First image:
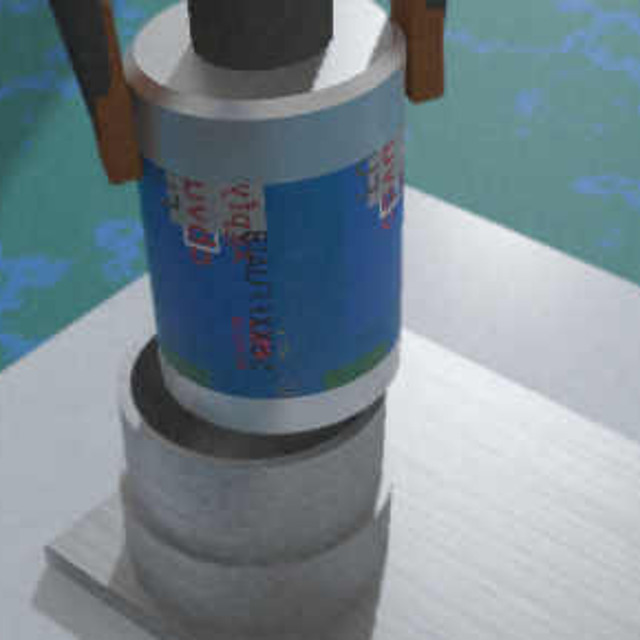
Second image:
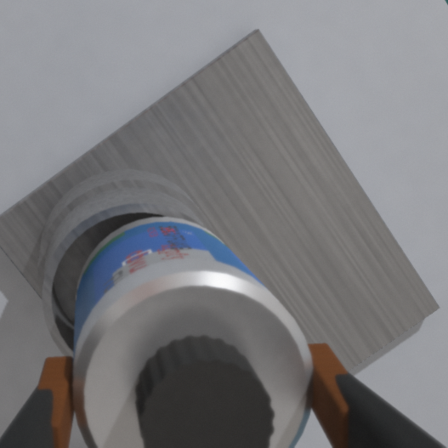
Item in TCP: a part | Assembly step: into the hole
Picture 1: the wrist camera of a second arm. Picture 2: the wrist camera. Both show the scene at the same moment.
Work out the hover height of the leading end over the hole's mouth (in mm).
1.3 mm
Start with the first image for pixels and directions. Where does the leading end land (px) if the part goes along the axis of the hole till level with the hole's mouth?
[280, 371]
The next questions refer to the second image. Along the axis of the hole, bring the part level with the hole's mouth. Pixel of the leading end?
[159, 297]
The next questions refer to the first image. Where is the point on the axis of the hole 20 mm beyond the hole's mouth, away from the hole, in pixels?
[248, 286]
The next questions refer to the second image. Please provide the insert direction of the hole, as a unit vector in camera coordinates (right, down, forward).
[-0.08, -0.20, 0.98]
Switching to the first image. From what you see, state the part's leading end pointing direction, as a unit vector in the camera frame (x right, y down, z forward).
[0.09, 0.70, 0.71]
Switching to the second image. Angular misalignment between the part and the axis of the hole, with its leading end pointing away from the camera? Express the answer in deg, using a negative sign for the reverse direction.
3
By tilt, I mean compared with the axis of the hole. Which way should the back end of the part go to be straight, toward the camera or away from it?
Away from the camera, by 3°.
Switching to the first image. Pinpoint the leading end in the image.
[280, 365]
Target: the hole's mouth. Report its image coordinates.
[251, 375]
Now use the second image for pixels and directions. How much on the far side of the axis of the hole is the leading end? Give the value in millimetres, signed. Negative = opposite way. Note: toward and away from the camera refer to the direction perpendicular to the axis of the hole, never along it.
1.8
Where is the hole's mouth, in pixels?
[138, 297]
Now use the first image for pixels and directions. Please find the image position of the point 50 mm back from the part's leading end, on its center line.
[266, 111]
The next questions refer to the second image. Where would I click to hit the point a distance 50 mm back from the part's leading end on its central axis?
[186, 369]
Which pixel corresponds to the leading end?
[160, 298]
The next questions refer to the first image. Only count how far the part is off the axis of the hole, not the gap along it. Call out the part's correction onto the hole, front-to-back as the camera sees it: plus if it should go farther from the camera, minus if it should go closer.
-1.1 mm
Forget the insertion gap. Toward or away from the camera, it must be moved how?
Toward the camera
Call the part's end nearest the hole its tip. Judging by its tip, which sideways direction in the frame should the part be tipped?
Left
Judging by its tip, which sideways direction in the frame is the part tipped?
Right
